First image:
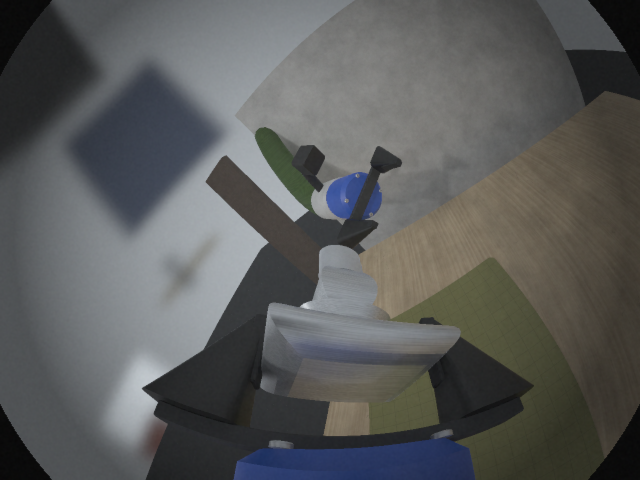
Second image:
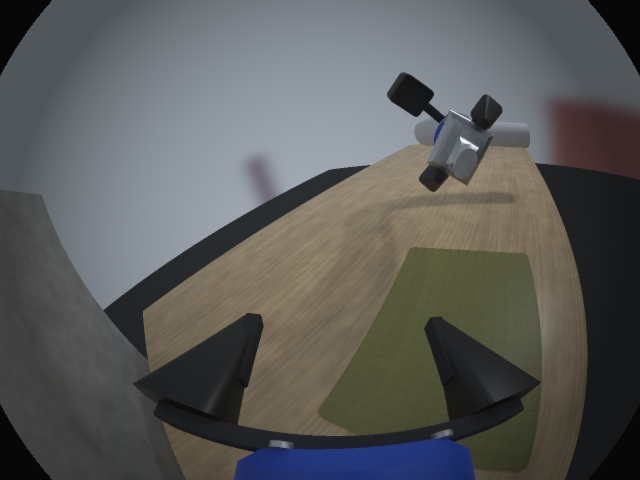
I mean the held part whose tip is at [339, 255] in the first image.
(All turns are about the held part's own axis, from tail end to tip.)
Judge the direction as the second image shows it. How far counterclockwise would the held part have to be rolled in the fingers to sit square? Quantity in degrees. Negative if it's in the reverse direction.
-13
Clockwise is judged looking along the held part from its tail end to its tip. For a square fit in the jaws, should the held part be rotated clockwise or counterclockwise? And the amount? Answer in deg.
Counterclockwise, 13 deg
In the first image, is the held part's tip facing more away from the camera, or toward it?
Away
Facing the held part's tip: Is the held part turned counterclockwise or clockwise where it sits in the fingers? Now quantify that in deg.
Counterclockwise, 13 deg
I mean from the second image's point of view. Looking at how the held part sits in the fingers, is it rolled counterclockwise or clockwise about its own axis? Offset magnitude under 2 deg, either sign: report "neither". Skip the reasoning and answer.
Counterclockwise
